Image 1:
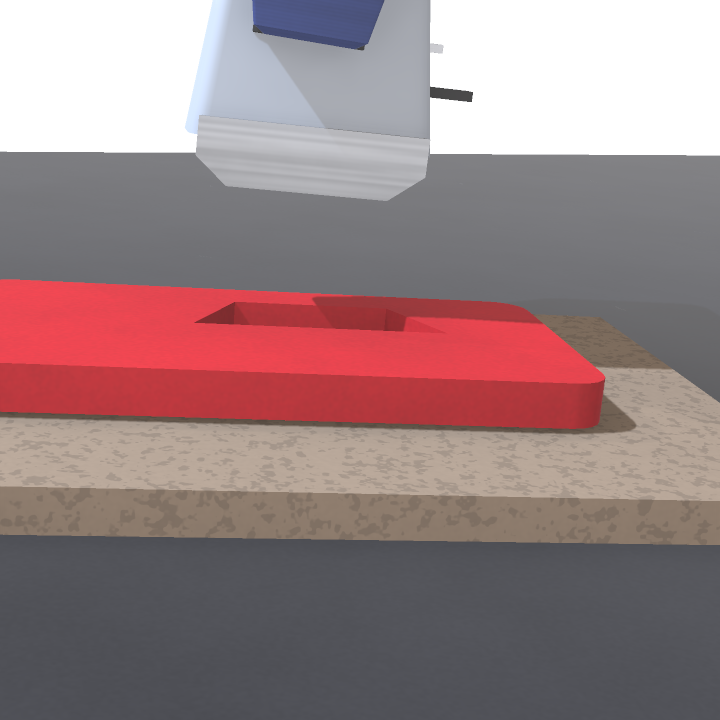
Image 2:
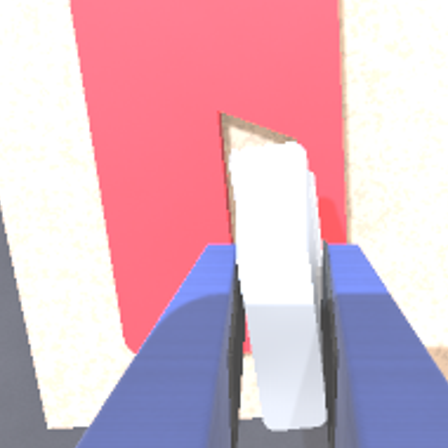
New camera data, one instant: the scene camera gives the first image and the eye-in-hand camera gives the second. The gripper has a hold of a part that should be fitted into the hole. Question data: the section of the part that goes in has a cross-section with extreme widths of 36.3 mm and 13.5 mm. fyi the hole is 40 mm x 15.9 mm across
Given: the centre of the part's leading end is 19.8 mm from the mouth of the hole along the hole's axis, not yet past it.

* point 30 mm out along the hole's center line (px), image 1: [330, 129]
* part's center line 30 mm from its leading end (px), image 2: [284, 323]
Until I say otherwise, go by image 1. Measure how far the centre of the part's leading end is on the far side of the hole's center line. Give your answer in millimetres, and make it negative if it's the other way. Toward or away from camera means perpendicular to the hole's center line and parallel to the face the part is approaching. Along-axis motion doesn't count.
+3.9
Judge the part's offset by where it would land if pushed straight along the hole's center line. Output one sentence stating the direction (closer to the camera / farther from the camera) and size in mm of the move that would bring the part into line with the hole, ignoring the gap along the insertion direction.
Move it 3.9 mm closer to the camera.
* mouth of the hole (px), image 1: [316, 316]
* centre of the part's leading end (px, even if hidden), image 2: [282, 224]
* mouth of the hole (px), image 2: [263, 197]
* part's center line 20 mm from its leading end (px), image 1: [316, 62]
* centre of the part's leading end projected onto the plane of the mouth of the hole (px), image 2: [282, 182]
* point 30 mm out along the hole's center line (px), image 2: [259, 269]
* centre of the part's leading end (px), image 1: [302, 189]
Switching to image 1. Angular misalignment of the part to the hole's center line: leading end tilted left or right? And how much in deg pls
left, 2 degrees
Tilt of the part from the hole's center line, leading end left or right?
left
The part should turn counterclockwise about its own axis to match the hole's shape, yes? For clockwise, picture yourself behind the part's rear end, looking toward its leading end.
no
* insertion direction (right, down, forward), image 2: [0.00, -0.34, 0.94]
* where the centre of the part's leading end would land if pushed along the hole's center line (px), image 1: [294, 309]
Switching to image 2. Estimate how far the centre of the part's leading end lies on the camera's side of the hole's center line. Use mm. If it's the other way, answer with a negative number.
+3.6
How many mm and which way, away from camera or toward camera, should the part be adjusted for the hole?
3.6 mm away from the camera.
